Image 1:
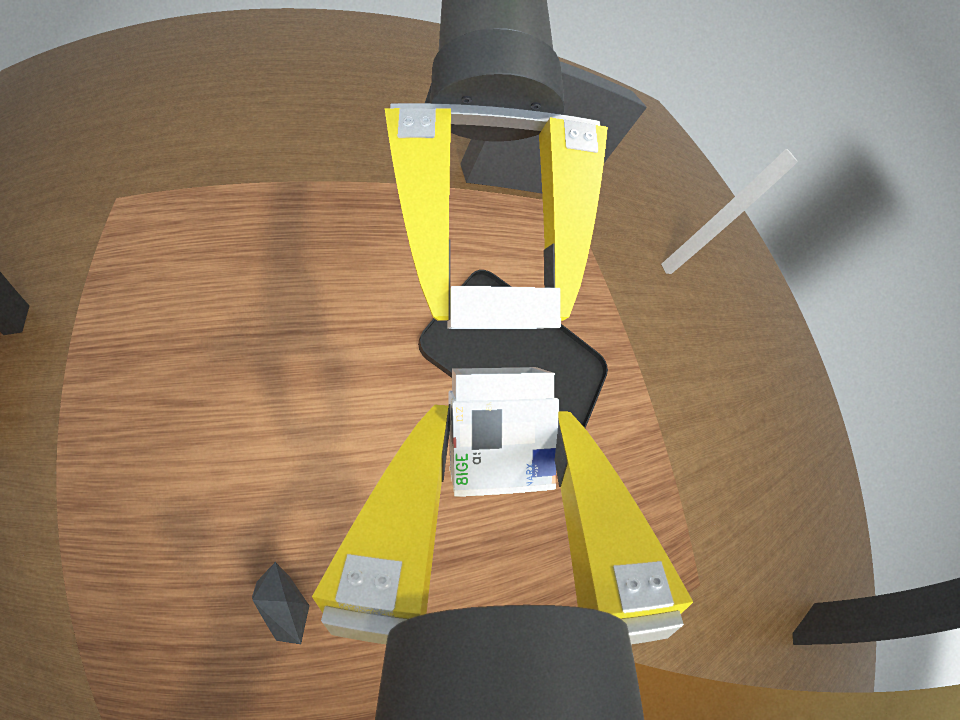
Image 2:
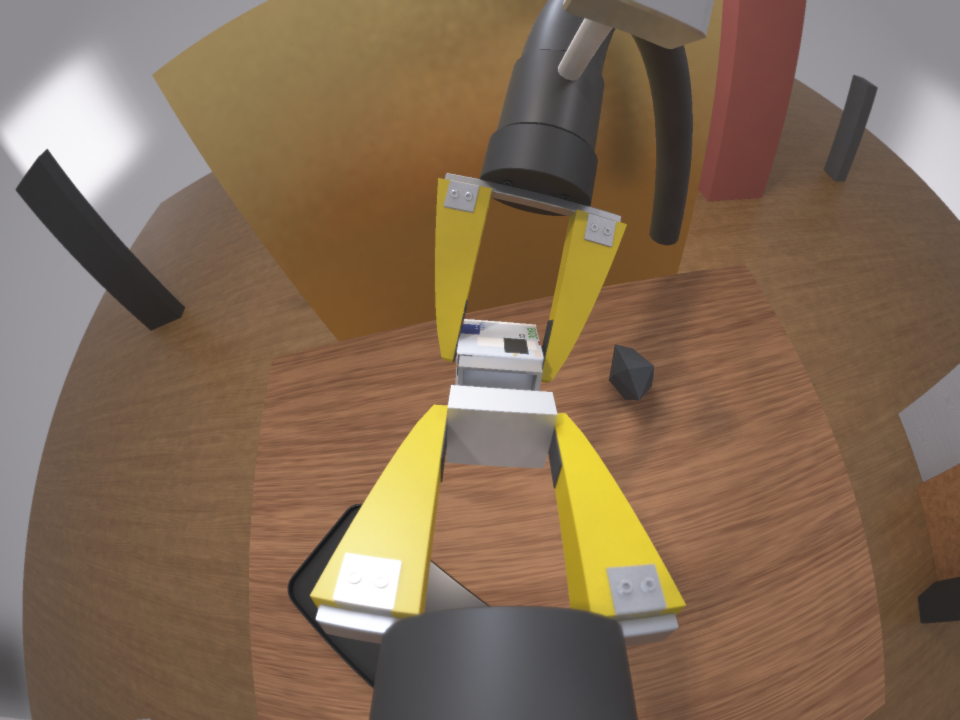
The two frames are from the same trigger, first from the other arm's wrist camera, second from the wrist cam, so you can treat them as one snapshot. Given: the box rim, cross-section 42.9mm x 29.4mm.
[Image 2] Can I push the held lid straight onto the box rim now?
Yes. It's lined up and straight, so slide it straight on.
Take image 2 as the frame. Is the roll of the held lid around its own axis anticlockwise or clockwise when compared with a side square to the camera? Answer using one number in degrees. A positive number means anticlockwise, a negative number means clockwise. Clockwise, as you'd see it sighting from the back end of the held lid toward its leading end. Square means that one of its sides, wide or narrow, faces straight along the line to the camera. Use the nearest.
-6.8
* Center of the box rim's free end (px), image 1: (500, 370)
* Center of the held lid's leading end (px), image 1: (500, 327)
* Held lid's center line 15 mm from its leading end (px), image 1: (499, 295)
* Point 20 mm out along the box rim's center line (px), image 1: (500, 327)
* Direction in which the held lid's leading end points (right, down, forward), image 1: [0.00, 1.00, 0.07]
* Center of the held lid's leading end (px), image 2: (498, 416)
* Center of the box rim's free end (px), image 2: (498, 393)
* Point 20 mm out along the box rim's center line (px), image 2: (498, 417)
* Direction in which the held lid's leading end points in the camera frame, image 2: [0.02, -0.50, 0.86]
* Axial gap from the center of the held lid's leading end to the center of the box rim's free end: 19.8 mm
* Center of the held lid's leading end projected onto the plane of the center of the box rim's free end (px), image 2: (498, 393)
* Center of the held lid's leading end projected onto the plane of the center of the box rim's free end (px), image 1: (500, 370)
